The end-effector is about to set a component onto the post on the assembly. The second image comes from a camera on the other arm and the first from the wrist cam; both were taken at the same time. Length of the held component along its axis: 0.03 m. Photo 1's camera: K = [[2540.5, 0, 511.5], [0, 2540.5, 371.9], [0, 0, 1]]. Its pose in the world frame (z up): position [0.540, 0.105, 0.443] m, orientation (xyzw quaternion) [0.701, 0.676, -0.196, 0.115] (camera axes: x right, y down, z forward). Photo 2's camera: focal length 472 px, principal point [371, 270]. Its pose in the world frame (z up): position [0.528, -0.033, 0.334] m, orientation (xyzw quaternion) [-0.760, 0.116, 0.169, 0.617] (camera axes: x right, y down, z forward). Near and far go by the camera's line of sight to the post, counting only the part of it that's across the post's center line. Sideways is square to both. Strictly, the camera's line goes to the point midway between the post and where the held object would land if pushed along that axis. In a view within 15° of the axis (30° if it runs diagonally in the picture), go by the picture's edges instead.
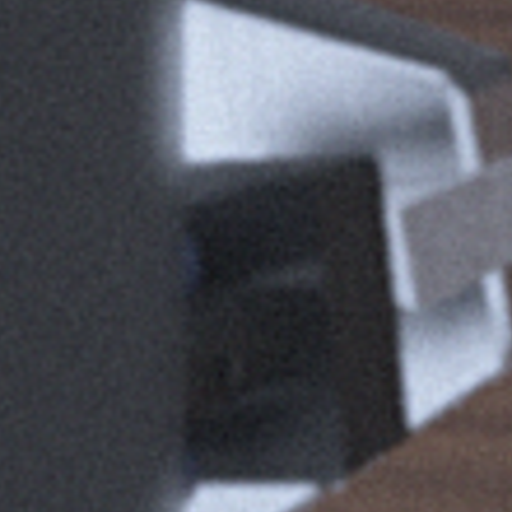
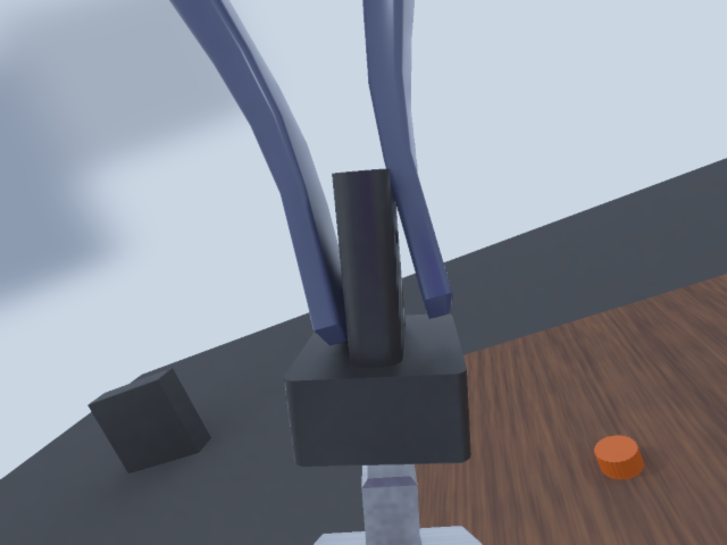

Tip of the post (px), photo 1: [335, 272]
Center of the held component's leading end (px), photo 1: [244, 304]
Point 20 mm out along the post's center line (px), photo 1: [179, 341]
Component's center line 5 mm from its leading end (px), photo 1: [206, 320]
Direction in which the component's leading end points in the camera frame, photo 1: [0.37, -0.22, 0.90]
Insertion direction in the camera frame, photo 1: [0.40, -0.24, 0.89]
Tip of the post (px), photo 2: [387, 457]
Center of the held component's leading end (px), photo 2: [386, 415]
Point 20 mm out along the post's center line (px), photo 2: [378, 315]
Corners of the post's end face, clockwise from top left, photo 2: [367, 441], [405, 438], [410, 476], [367, 478]
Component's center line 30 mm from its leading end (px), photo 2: [366, 172]
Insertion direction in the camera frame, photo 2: [0.06, 0.98, 0.20]
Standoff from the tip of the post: 7.6 mm
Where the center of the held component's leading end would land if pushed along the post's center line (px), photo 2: [390, 469]
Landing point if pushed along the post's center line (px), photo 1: [300, 279]

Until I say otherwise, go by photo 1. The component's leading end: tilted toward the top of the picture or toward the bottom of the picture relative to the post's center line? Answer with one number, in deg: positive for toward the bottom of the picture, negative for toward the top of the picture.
+1

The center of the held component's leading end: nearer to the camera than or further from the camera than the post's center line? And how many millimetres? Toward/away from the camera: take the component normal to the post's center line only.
Further, 2.7 mm

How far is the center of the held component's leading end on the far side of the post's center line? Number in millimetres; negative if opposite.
+2.7

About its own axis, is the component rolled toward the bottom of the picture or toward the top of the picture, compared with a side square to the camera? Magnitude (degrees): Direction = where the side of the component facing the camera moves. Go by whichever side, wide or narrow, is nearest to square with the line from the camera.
Down, 19°

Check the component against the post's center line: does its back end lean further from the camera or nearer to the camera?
Nearer

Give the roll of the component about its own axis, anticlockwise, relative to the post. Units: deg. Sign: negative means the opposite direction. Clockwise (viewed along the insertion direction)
-5

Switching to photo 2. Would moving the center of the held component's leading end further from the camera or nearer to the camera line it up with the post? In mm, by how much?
Further, 2.7 mm

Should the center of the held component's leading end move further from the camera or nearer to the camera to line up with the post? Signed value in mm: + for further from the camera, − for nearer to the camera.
+2.7
